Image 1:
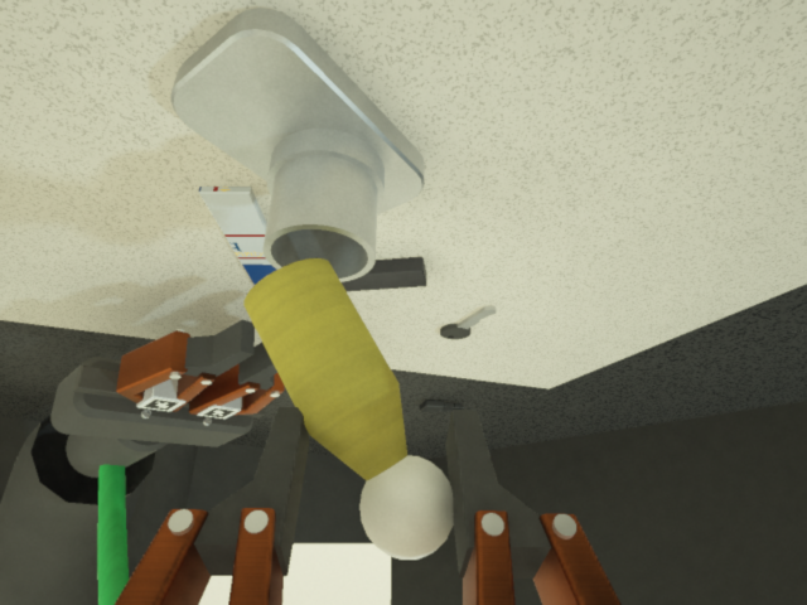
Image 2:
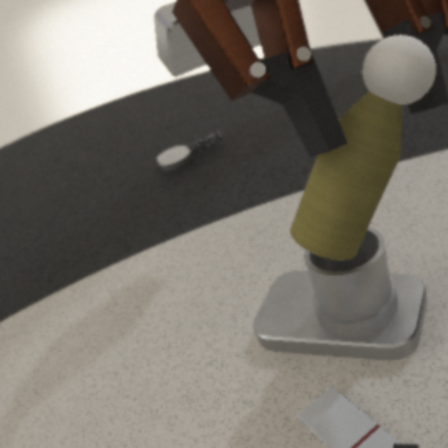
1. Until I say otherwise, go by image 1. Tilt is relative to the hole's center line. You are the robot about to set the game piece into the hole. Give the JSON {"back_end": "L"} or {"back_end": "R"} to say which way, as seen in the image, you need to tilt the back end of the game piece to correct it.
{"back_end": "L"}

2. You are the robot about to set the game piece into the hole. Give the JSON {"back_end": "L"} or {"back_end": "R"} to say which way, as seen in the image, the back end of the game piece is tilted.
{"back_end": "R"}

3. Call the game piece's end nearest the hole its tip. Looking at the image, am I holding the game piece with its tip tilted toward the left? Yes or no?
Yes

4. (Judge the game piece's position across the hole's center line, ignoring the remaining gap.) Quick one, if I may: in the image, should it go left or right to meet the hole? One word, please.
right

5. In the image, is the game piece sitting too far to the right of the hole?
No

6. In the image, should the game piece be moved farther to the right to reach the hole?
Yes

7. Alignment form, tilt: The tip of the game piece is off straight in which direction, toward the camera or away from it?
The tip is off straight by 3° toward the camera.

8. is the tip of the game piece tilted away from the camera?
no

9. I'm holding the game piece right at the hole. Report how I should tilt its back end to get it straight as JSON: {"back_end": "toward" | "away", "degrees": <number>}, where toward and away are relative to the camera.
{"back_end": "toward", "degrees": 3}

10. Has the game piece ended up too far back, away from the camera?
Yes
